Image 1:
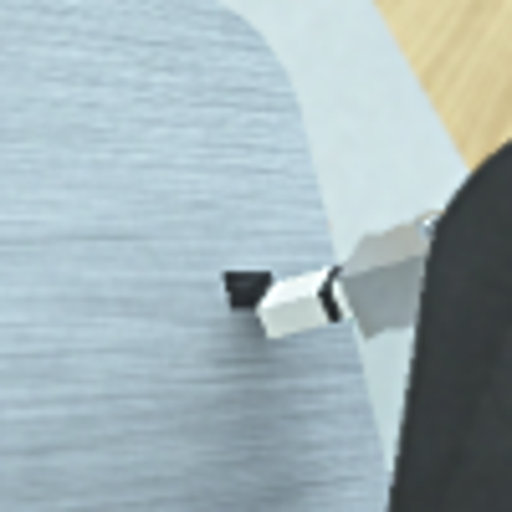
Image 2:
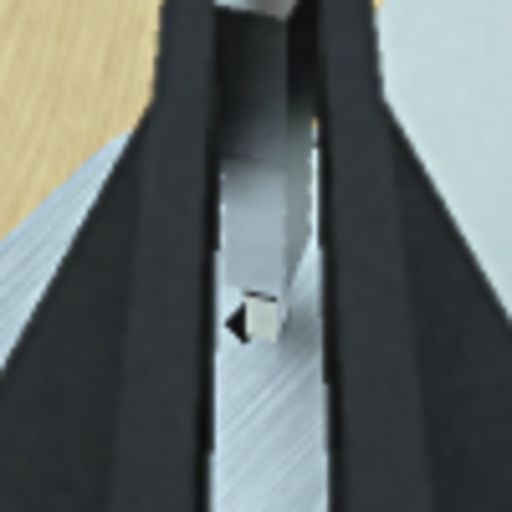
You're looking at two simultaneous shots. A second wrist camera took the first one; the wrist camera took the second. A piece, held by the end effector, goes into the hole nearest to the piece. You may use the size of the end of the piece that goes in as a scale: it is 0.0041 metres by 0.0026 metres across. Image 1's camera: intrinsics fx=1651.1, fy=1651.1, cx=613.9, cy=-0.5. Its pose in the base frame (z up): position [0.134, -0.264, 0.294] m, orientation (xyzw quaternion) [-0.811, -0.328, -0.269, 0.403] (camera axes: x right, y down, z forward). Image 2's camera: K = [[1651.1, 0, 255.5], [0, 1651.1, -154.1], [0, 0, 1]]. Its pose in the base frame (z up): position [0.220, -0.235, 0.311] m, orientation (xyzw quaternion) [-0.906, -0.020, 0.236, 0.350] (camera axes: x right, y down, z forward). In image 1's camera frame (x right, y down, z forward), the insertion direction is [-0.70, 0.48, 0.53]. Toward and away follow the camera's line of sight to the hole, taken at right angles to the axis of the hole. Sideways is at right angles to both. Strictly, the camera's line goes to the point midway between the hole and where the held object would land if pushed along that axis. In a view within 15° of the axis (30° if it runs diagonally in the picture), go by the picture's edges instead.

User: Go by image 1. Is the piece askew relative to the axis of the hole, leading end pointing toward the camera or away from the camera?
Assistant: Toward
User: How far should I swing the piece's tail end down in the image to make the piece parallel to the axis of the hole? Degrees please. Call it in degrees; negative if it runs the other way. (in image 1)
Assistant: -16
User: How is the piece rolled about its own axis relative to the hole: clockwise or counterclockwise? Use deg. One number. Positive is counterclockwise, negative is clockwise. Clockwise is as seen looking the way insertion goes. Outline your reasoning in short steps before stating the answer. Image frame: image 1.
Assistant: Across its leading end, its midline runs from [264, 296] to [277, 326]
Matched to the hole, that would run from [268, 295] to [273, 328]
So it's rolled about 36° counterclockwise
Final answer: 36
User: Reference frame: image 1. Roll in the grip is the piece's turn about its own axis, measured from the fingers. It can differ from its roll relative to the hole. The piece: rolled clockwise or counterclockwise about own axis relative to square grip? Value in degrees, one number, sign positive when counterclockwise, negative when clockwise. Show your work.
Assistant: Across its leading end, its midline runs from [264, 296] to [277, 326]
Square in the fingers, that would run from [262, 300] to [278, 323]
So it's rolled about 18° clockwise
Final answer: -18
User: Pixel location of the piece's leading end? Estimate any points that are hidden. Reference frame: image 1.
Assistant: [270, 311]
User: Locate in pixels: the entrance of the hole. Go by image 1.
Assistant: [251, 289]
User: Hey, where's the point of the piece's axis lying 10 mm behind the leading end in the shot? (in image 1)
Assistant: [391, 278]
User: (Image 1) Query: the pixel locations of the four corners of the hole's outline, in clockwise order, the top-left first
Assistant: [221, 270], [271, 270], [280, 308], [230, 309]
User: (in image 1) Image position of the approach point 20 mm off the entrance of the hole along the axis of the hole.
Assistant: [419, 178]
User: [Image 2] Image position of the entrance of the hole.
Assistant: [253, 314]
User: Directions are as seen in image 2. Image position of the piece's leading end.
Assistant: [268, 320]
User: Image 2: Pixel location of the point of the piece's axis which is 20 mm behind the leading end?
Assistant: [266, 145]
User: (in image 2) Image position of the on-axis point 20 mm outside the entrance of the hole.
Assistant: [143, 192]
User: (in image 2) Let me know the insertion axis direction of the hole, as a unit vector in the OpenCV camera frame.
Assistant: [0.41, 0.64, 0.64]
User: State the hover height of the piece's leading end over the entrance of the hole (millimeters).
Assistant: 1.0
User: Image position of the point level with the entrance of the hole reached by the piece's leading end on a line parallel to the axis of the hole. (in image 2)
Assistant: [273, 326]
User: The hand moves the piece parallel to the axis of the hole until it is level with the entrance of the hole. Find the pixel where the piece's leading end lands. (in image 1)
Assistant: [262, 316]
